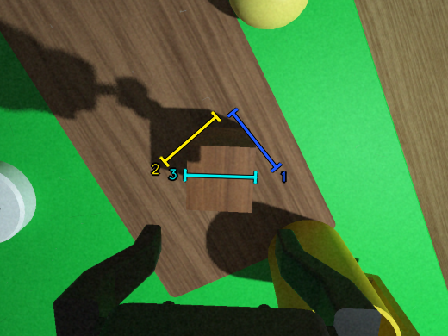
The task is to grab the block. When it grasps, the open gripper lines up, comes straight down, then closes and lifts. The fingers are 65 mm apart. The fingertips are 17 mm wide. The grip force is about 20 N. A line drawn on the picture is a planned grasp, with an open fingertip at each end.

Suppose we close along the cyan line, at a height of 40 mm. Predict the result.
It's held firmly, and lifts cleanly.
